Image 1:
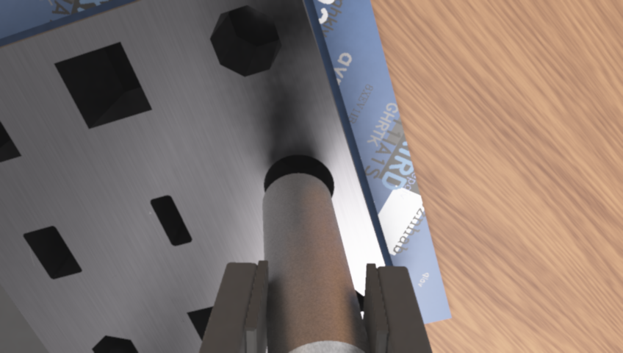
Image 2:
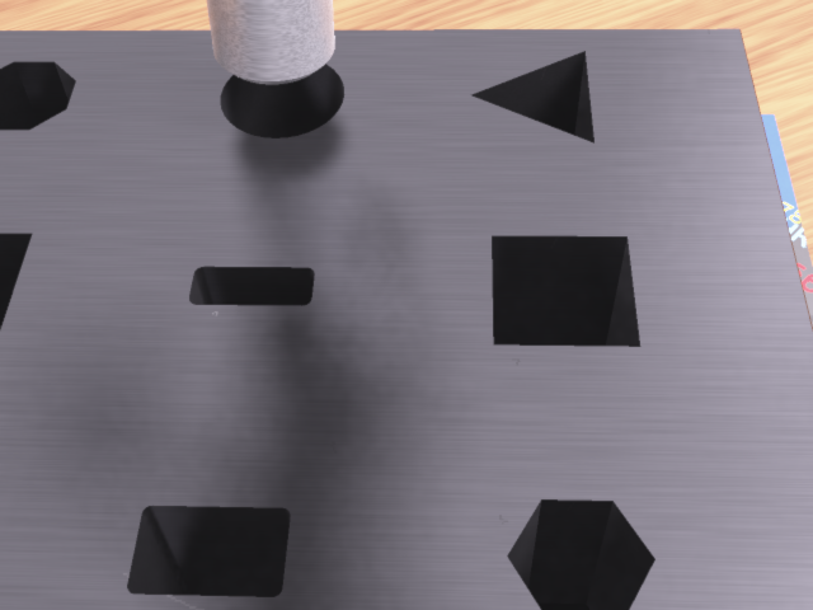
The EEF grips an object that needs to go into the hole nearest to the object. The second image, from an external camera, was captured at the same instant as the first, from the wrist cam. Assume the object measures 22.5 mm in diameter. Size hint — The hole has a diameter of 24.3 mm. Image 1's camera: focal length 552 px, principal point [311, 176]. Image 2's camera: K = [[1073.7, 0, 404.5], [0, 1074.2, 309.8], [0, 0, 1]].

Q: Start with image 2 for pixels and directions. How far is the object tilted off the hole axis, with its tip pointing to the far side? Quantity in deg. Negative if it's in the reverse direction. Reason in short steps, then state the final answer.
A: If it were straight, the object would be seen about 52° from end-on
It's seen about 57° from end-on
Its rear end leans 57 - 52 = 5° to the far side, so its tip points to the near side
So: -5
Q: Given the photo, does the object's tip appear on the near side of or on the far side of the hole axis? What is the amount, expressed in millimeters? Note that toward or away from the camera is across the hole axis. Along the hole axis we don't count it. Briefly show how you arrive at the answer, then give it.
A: Image 2: tip at [275, 55], hole at [282, 95]
Image 1: tip at [296, 201], hole at [299, 186]
Let g be the gap along the axis, d the offset away from image 2's camera, and s the offset to the right in image 2
s ≈ -0.2 mm
In image 2 it looks 7.3 mm out along the axis: 0.76 g + 0.65 d = 7.3
In image 1 it looks 4.8 mm out along the axis: 0.48 g - 0.49 d + 0.73 s = 4.8
Solving: g = 9.9 mm, d = -0.4 mm
So: Near side, 0.4 mm
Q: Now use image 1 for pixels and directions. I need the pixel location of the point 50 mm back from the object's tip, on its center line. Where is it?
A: [311, 302]
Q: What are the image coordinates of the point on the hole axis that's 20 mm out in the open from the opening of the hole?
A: [296, 217]
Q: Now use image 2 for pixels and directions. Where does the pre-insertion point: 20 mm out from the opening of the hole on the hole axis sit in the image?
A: [268, 9]
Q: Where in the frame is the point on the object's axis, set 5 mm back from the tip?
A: [273, 32]
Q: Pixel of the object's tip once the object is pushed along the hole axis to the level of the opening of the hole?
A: [281, 96]
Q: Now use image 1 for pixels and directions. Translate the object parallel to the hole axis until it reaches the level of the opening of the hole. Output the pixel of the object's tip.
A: [297, 186]
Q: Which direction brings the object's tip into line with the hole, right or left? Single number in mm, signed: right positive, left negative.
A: +0.4
